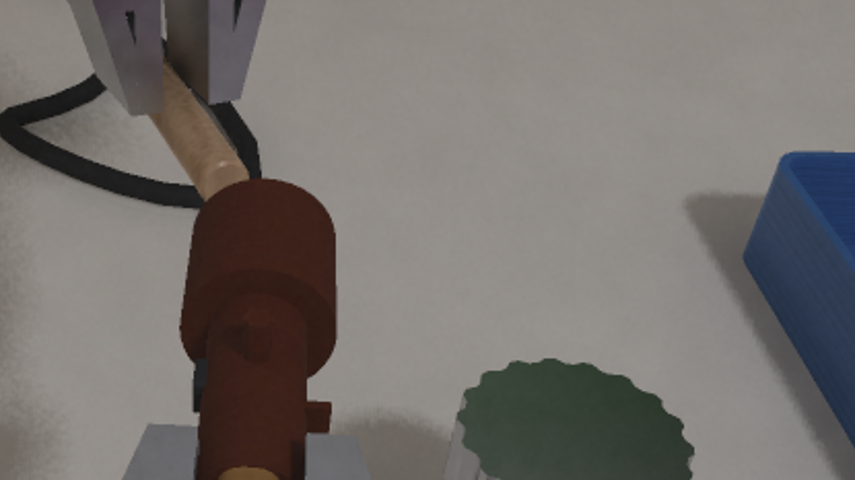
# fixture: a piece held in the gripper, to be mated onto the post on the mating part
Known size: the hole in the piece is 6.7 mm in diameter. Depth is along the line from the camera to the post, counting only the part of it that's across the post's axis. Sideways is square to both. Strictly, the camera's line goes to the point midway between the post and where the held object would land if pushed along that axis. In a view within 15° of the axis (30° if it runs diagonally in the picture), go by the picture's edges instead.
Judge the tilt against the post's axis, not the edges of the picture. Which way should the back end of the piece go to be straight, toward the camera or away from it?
Away from the camera, by 12.8°.
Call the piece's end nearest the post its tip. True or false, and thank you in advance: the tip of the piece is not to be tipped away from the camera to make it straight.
True
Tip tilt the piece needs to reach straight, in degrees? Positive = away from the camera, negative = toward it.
-12.8°
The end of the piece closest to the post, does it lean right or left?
It leans right.
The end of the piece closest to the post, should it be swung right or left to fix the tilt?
It should be swung left.
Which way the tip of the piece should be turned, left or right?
It should be turned to the left.
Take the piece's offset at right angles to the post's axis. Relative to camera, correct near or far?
Far
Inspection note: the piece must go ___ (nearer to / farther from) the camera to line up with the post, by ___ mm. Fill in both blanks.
Farther from, 2.4 mm
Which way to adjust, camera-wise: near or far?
Far.
